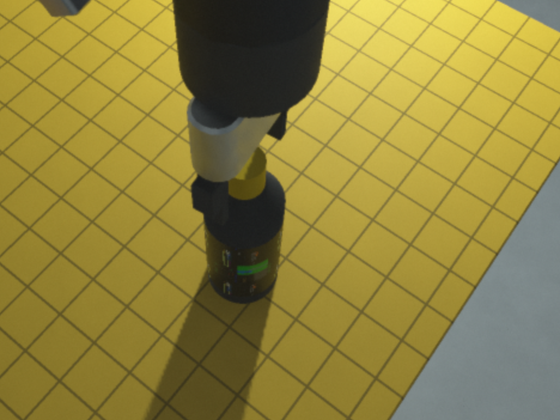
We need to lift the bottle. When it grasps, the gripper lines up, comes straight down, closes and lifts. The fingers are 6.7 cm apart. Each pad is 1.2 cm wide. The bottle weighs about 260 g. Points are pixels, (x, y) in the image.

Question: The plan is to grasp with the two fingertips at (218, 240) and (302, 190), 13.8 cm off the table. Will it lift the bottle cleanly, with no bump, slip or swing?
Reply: No
